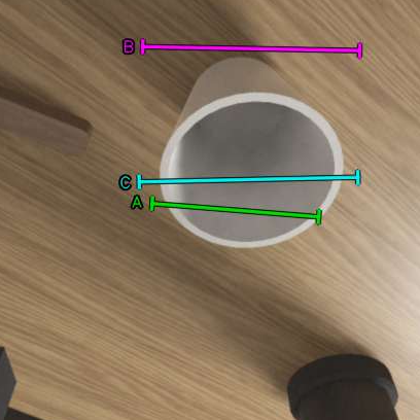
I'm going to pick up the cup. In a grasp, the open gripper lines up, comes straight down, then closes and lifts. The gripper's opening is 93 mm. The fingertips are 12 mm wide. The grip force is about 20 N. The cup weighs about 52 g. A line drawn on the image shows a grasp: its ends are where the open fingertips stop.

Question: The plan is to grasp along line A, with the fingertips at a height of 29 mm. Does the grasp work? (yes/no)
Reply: no
